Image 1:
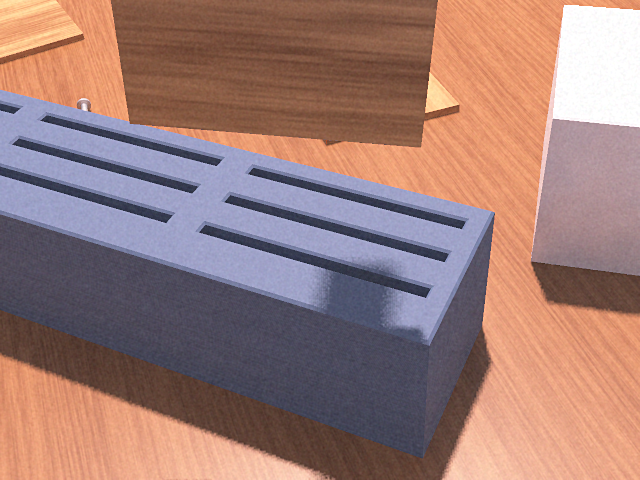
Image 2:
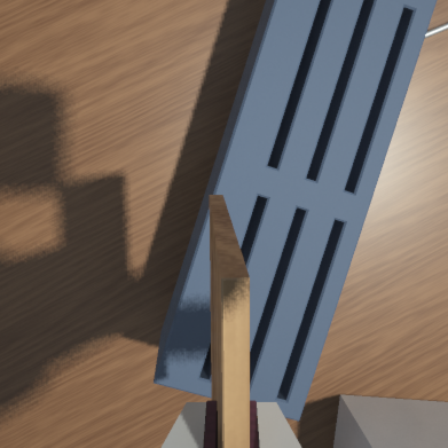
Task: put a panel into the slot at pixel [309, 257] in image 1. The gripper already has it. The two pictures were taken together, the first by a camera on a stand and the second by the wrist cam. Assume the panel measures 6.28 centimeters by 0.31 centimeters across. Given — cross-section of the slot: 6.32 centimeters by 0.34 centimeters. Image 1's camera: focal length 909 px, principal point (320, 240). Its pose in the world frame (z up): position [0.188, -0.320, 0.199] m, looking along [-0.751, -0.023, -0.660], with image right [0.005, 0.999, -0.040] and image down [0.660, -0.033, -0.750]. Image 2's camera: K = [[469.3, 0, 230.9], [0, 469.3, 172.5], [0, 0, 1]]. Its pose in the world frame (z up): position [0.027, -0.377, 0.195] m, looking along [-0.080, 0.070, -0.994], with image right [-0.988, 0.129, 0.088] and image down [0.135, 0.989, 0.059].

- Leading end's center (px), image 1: (274, 132)
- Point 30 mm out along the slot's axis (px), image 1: (303, 161)
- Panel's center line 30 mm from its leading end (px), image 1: (272, 5)
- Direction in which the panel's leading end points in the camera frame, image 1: [-0.02, 0.73, 0.68]
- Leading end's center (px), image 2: (217, 327)
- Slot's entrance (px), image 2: (233, 288)
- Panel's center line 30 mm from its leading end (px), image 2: (224, 405)
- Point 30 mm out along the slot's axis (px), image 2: (244, 323)
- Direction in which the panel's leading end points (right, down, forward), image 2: [-0.07, -0.12, 0.99]
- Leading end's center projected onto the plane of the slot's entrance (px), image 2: (209, 276)
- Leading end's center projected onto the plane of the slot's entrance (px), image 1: (287, 278)
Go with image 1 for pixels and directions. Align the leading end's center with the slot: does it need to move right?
Yes
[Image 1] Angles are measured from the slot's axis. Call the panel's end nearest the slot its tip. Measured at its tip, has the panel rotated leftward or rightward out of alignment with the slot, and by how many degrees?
Leftward, 3°
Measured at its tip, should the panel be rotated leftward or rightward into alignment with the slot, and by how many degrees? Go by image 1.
Rightward, 3°
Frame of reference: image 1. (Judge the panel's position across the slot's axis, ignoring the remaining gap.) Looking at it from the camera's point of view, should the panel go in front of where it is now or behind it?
behind
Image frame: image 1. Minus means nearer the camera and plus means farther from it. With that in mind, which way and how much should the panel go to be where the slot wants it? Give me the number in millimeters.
+6.8 mm
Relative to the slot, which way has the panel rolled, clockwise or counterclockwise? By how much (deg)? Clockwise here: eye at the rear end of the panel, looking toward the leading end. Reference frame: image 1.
Counterclockwise, 18°
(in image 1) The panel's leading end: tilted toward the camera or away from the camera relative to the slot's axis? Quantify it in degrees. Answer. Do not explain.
Away, 2°
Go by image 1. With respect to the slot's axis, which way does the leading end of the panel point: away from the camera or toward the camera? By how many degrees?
Away, 2°
